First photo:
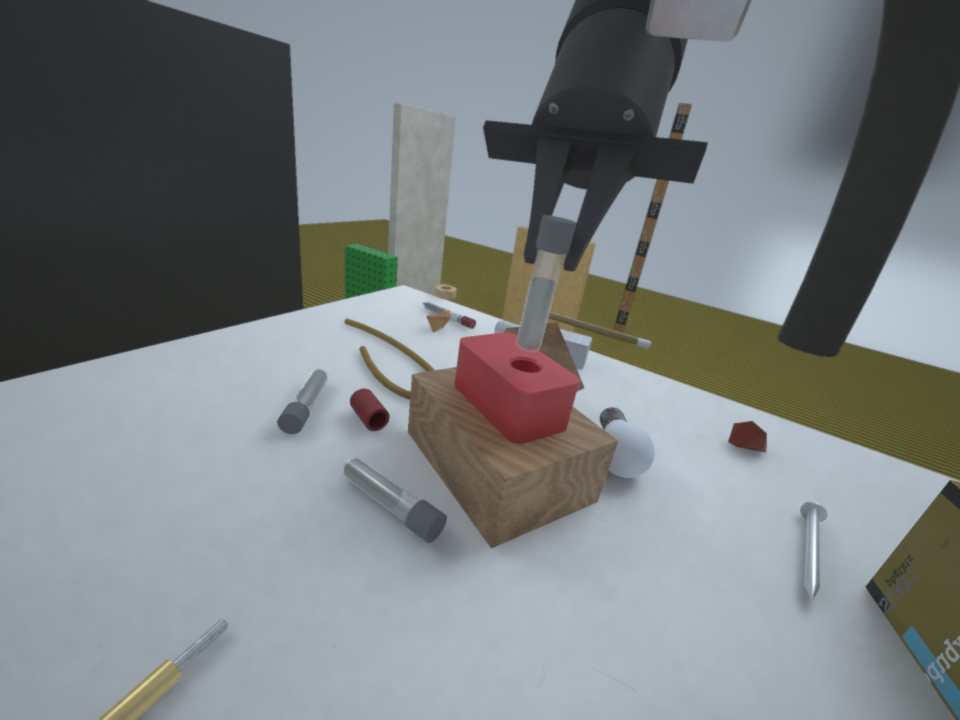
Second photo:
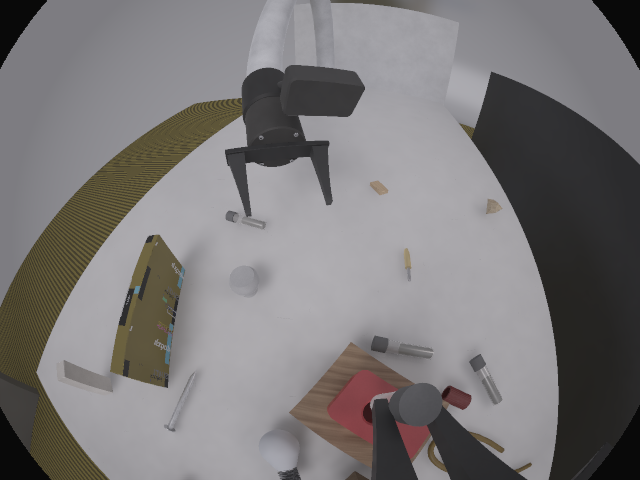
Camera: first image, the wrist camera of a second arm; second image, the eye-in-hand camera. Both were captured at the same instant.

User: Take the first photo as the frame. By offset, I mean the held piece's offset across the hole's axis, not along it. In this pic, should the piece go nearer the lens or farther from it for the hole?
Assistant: Farther
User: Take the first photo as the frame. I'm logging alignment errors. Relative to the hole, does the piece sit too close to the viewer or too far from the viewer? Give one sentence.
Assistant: It sits too close to the viewer.
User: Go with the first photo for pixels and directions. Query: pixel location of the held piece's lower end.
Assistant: [527, 347]
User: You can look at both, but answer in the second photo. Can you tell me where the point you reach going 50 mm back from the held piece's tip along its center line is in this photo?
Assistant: [409, 404]
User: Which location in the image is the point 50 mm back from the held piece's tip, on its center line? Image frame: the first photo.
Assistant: [552, 247]
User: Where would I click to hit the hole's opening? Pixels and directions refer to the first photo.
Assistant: [526, 364]
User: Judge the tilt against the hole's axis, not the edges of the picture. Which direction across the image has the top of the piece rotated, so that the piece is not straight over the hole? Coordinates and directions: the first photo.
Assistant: Right
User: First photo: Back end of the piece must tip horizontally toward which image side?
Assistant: Left
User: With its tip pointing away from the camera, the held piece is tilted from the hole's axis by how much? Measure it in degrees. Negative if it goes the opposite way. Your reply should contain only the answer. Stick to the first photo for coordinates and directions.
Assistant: 1
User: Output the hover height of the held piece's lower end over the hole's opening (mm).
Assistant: 12 mm
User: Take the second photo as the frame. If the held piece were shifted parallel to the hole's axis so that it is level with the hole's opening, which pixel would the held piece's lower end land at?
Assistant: [375, 403]
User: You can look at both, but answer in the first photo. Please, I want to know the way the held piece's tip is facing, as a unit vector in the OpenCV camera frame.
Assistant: [-0.17, 0.88, 0.45]
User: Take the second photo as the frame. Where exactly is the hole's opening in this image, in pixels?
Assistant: [376, 412]
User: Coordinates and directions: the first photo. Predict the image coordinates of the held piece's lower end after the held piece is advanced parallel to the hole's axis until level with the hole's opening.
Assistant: [523, 368]
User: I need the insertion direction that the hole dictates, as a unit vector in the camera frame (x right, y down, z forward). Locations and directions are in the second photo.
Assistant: [0.00, 0.65, 0.76]
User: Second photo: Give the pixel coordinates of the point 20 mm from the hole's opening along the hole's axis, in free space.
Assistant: [384, 413]
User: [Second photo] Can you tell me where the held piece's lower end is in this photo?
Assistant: [380, 404]
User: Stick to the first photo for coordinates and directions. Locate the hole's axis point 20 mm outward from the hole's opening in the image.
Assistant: [533, 329]
